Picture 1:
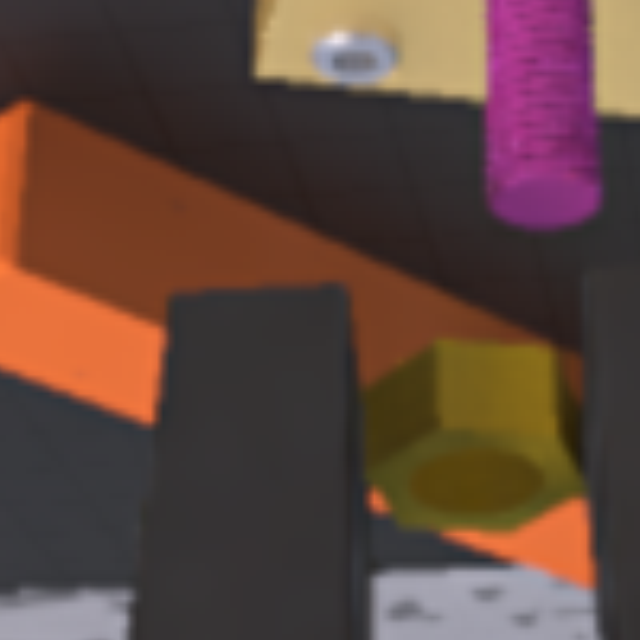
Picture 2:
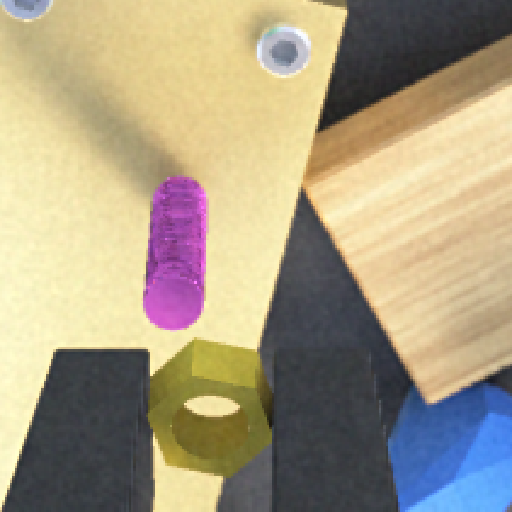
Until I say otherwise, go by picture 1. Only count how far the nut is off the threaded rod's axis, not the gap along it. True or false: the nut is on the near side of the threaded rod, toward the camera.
True
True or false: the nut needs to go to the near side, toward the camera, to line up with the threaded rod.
False
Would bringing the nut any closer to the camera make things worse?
Yes
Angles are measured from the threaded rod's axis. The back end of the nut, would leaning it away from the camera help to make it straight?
Yes
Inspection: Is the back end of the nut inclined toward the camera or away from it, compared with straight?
The back end is inclined 7° toward the camera.
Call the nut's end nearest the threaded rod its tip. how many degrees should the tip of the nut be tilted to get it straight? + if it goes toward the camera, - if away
+7°
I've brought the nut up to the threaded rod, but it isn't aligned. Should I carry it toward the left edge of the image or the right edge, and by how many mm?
The right edge, 3.9 mm
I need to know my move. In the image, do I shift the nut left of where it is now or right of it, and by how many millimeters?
Right of it, 3.9 mm
